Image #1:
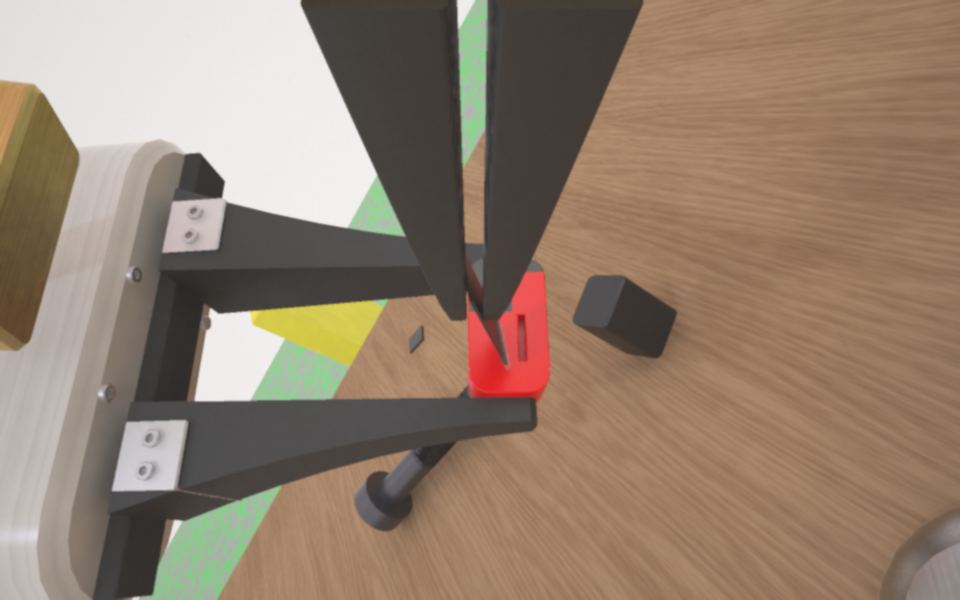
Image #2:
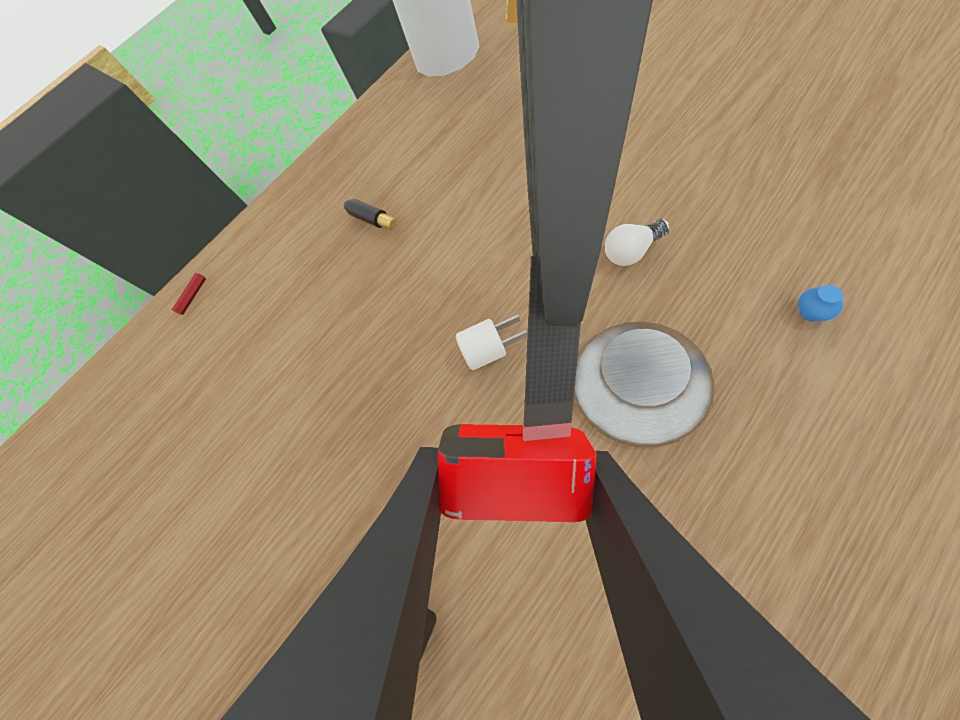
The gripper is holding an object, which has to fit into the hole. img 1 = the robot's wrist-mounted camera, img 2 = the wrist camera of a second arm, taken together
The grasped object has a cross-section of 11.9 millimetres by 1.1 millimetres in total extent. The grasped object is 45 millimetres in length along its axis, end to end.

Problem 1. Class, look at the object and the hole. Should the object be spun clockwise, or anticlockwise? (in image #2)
clockwise
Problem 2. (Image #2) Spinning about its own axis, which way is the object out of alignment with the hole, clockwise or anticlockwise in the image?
It's out anticlockwise.
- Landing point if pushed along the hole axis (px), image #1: (504, 349)
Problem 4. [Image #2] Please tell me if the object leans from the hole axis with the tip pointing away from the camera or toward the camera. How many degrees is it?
Away, 12.0 deg
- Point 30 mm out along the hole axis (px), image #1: (531, 291)
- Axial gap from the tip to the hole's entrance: 1.4 mm
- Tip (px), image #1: (504, 348)
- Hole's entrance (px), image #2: (530, 434)
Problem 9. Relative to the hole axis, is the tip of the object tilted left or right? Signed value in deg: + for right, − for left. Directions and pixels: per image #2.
-0.6
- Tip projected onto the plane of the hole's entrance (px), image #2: (546, 442)
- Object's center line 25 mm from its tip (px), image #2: (553, 345)
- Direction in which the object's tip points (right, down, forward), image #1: [0.20, 0.39, 0.90]
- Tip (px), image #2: (546, 437)
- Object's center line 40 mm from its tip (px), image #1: (470, 283)
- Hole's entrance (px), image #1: (522, 337)
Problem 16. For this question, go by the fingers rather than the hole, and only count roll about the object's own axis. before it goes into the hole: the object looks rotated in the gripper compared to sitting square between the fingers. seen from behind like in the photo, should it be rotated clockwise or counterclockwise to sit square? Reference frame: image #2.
clockwise
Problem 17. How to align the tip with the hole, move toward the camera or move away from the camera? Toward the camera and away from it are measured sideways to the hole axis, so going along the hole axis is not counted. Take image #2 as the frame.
Away
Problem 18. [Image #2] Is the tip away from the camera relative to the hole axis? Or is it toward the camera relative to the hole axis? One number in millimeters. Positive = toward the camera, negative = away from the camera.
4.3
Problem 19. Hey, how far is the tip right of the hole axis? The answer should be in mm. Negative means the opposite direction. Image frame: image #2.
4.1
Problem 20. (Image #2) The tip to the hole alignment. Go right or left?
Left
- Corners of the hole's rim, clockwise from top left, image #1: (517, 314), (524, 314), (526, 360), (519, 360)
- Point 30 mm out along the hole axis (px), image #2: (535, 321)
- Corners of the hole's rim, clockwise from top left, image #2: (506, 432), (554, 433), (555, 436), (506, 435)
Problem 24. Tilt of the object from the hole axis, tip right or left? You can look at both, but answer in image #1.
Right
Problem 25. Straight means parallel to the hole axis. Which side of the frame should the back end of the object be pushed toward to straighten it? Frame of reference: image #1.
Right
